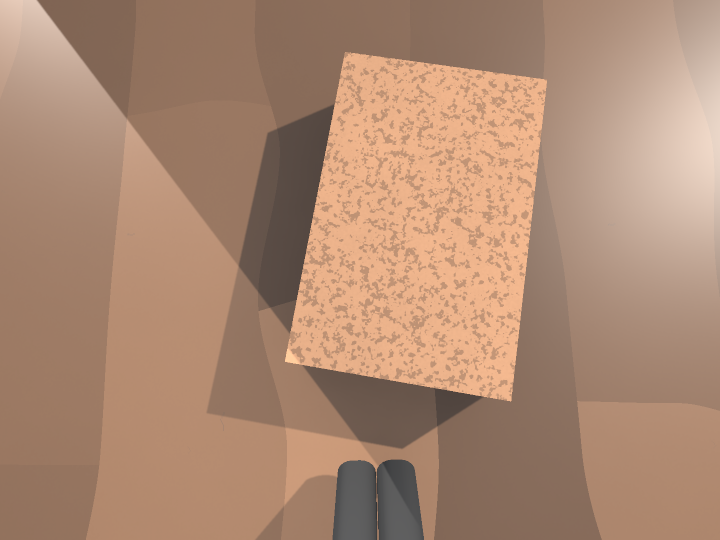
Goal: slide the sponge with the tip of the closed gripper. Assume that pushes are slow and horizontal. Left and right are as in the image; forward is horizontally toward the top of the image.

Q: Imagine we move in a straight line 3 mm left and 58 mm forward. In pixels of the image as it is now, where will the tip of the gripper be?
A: (365, 277)

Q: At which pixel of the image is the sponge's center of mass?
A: (417, 226)

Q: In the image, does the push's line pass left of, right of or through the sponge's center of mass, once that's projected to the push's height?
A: Left of it

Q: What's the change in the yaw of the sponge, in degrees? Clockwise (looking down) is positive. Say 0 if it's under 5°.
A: 8
